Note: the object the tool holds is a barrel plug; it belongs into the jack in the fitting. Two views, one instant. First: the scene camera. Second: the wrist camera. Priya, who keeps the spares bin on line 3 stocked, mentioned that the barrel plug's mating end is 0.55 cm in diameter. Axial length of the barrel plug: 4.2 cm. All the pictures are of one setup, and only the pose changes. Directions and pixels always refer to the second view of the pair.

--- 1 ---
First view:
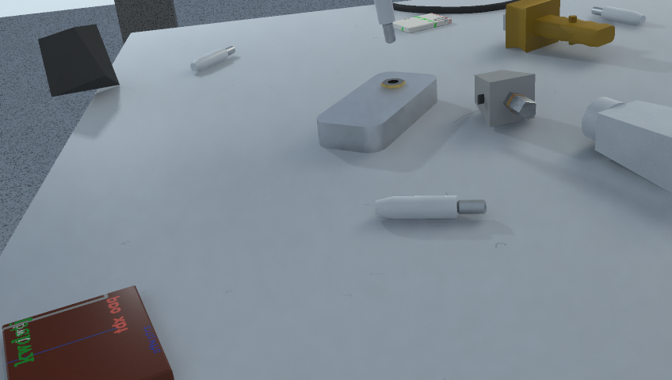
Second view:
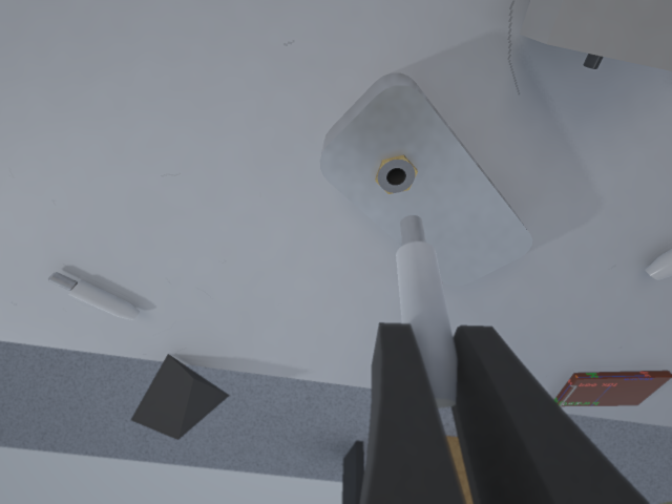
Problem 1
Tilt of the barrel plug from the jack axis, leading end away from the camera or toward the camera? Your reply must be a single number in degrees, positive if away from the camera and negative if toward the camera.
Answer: -7
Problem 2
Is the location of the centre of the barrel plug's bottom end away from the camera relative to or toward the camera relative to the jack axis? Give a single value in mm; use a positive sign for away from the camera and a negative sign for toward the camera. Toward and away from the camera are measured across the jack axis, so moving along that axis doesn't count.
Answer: 0.8
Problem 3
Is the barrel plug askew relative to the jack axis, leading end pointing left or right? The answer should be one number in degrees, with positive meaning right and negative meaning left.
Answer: 3
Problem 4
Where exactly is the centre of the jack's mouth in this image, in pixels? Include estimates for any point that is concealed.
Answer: [396, 176]
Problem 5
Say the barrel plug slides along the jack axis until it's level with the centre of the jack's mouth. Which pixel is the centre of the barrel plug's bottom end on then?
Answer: [401, 177]
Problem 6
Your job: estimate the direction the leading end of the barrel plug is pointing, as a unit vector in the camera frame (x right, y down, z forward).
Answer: [0.06, -0.76, 0.64]

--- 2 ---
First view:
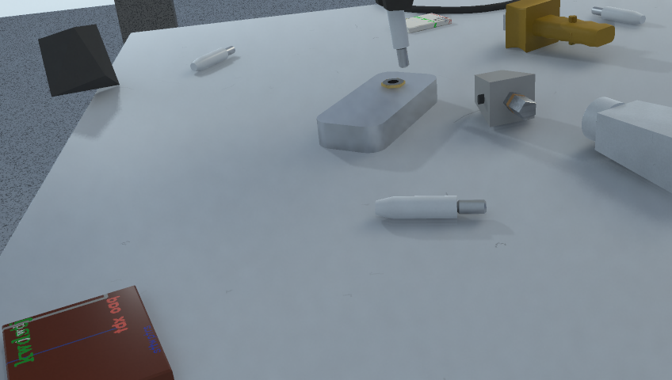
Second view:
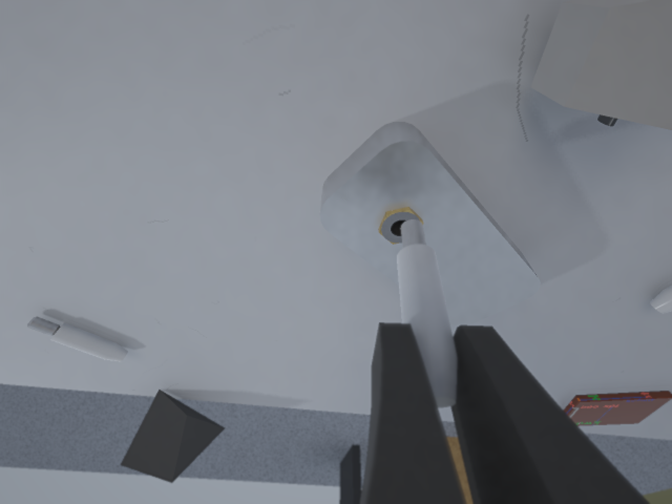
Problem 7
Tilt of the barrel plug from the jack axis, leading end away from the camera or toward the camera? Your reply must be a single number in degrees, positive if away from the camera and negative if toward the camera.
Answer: -4
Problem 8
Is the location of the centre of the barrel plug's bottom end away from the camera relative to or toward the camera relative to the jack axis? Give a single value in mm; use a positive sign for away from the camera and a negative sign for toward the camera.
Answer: -5.9
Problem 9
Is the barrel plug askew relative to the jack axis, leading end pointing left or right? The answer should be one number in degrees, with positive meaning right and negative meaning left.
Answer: 5
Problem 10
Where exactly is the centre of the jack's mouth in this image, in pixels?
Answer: [400, 228]
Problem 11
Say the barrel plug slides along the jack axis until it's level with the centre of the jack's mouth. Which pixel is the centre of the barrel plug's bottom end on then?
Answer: [406, 209]
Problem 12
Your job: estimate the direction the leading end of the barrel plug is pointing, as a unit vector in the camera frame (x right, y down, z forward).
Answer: [0.07, -0.73, 0.68]
